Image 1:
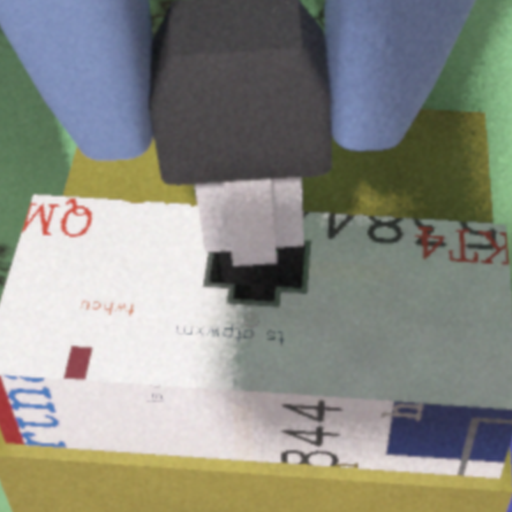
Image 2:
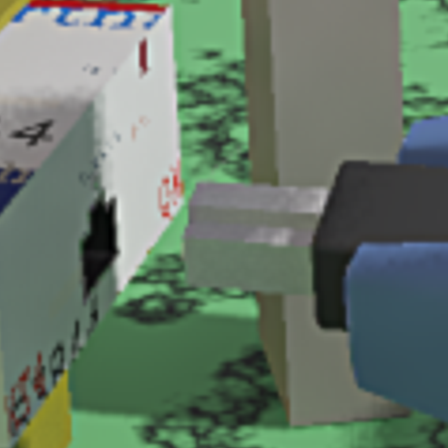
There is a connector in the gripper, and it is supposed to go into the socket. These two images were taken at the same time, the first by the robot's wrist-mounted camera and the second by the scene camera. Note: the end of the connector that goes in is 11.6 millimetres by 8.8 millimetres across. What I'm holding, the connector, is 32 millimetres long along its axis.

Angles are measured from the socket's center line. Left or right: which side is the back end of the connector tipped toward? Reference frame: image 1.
Left

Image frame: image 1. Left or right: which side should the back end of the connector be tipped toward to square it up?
Right

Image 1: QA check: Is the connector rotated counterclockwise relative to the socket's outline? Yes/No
Yes

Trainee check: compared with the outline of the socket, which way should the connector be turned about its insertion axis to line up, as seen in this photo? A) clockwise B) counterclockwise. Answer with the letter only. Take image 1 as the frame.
A

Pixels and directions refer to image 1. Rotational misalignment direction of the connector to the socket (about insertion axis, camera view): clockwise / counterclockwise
counterclockwise

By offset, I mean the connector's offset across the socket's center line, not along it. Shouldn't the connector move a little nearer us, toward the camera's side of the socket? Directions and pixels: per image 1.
No

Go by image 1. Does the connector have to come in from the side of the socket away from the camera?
No

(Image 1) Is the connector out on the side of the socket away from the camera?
No
